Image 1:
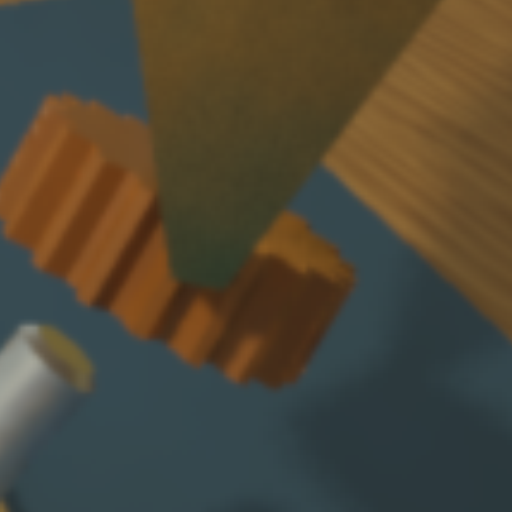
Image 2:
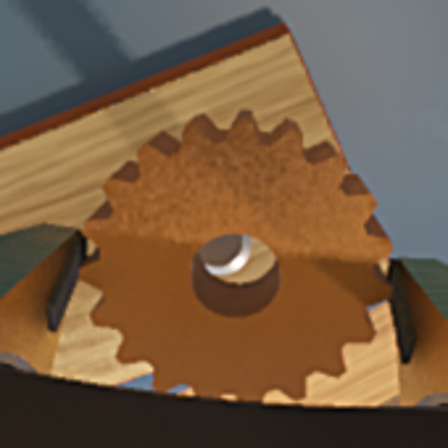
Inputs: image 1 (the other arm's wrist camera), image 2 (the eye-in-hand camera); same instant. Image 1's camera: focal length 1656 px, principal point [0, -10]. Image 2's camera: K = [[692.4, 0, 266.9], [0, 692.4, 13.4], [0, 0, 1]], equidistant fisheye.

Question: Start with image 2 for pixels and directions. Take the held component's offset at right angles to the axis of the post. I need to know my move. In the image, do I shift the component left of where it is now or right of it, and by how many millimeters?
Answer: Left of it, 4.1 mm
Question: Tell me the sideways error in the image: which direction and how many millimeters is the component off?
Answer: Right, 4.1 mm
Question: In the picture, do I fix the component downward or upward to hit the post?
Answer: Fix it downward in the picture.
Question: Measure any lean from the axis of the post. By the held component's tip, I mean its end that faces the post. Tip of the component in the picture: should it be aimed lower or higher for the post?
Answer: lower
